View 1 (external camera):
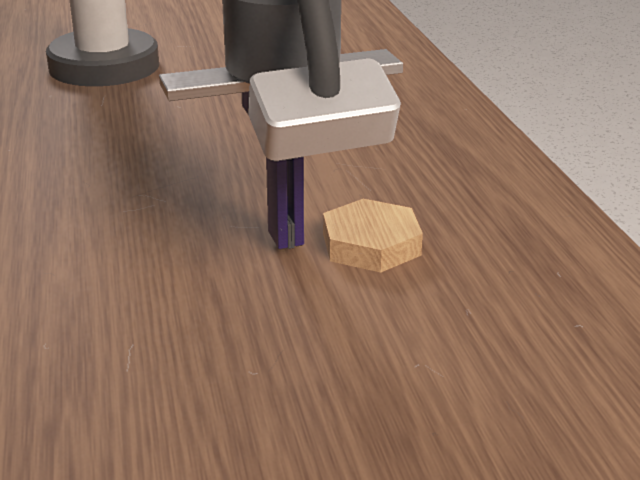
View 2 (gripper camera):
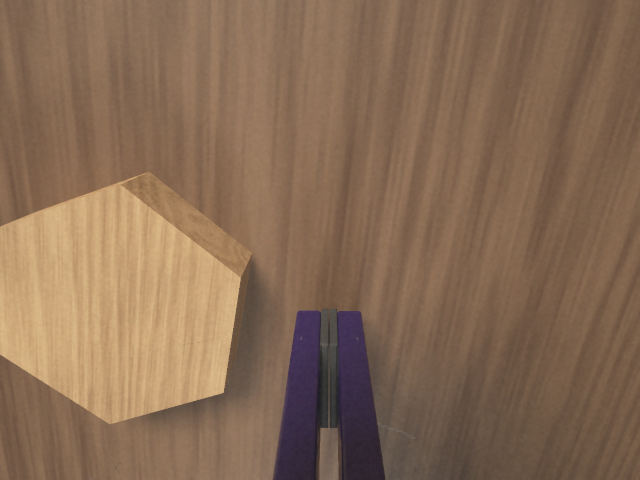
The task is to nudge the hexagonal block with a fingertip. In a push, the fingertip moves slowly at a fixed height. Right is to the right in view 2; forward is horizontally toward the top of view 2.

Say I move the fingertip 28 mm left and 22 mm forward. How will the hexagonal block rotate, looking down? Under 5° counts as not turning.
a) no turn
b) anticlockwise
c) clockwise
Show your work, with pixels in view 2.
The push goes from (329, 346) to (210, 263).
In view 2, it goes mostly left.
The center of mass is at (128, 301). Projected to the push's height, it's at (133, 296).
The push's line passes above the center of mass.
Pushing left, above the center of mass, turns it counterclockwise.
Answer: b

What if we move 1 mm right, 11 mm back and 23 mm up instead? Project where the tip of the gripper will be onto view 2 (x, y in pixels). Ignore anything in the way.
(335, 458)

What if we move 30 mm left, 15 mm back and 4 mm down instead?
(216, 384)
